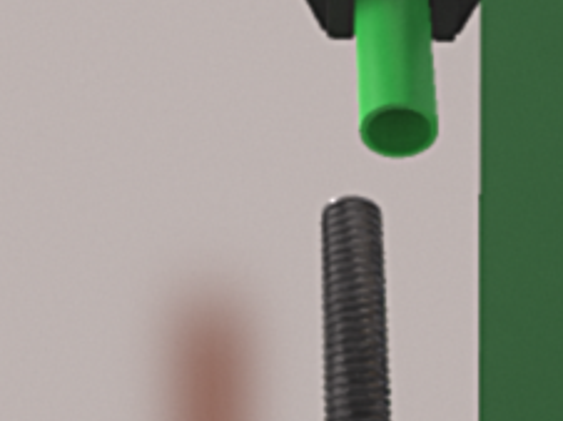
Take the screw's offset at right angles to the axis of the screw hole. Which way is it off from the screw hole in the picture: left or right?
Left
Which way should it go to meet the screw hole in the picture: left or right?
Right
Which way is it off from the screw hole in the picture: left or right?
Left
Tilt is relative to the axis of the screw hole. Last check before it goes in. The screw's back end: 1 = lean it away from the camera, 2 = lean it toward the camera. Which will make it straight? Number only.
2
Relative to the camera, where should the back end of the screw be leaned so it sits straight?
Toward the camera
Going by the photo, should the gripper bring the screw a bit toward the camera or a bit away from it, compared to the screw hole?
A bit away from the camera, 3.6 mm.
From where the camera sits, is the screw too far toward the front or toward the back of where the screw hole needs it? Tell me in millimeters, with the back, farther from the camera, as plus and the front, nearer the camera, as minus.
-3.6 mm
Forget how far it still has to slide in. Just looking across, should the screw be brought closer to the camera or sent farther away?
farther away
